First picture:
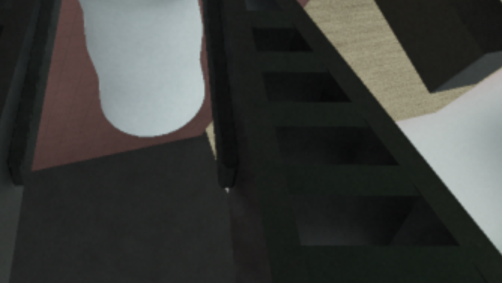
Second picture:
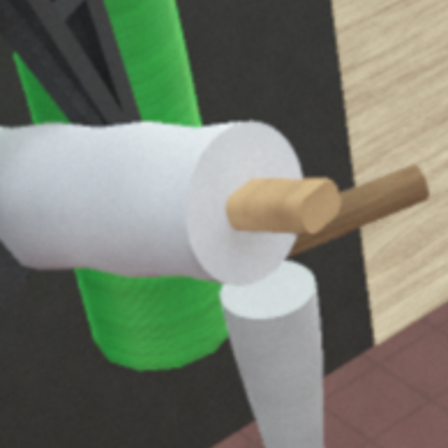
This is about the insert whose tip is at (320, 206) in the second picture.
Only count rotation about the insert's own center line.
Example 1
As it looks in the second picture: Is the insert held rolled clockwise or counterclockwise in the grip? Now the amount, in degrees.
clockwise, 17°

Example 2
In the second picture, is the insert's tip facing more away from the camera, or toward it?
toward

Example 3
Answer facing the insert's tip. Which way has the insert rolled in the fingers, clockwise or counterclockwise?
clockwise
